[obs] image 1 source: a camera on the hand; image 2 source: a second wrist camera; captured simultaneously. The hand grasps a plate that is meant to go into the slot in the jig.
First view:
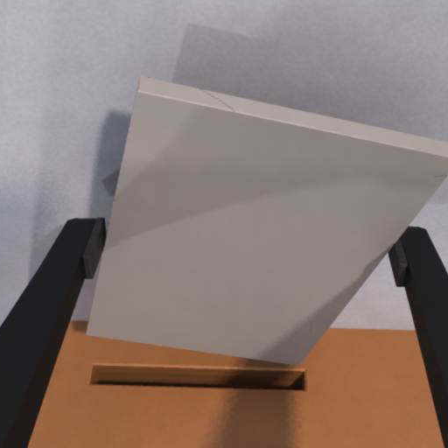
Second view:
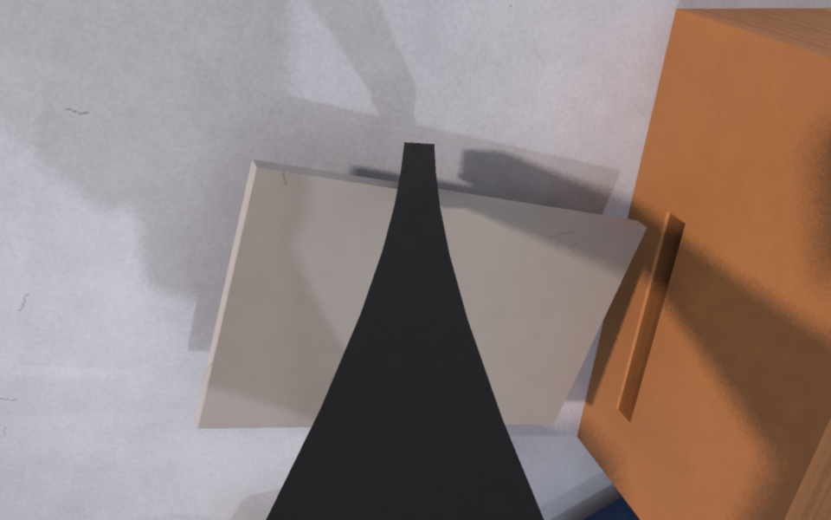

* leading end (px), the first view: (196,344)
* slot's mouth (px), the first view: (197,376)
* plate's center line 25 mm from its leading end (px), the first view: (218,298)
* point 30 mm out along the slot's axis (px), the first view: (192,321)
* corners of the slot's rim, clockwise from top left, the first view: (92,364), (304,370), (305,389), (89,383)
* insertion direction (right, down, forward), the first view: [-0.02, 0.64, 0.77]
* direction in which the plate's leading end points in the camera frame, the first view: [-0.27, 0.59, 0.76]
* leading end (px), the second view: (594,327)
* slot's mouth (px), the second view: (646,325)
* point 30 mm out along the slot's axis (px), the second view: (537,344)
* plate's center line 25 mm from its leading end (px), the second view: (507,322)
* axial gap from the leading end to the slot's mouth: 13.2 mm
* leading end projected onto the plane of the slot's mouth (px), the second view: (640,320)
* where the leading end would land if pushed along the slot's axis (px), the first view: (198,367)

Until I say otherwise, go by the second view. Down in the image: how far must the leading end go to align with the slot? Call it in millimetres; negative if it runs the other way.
1.6

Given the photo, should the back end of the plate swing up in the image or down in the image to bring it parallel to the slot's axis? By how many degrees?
10° down

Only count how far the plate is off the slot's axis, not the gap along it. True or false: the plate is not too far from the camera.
False

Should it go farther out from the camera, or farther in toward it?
Farther in toward the camera, 2.2 mm.

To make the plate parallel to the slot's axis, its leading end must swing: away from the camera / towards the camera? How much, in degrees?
10° towards

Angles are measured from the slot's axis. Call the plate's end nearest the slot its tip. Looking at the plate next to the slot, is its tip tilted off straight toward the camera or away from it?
Its tip is tilted off away from the camera.

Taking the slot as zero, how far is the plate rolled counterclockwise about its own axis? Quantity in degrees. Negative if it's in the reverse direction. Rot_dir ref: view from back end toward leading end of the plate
0

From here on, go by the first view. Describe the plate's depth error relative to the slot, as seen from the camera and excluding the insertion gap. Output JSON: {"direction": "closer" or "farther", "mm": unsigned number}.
{"direction": "farther", "mm": 2.7}

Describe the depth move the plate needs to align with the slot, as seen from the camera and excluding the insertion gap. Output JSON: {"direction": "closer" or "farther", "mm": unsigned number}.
{"direction": "closer", "mm": 2.7}

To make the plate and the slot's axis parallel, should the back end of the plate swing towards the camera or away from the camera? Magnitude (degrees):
4° away

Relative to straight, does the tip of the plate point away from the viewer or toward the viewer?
away

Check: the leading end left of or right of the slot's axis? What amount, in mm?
0.3 mm right
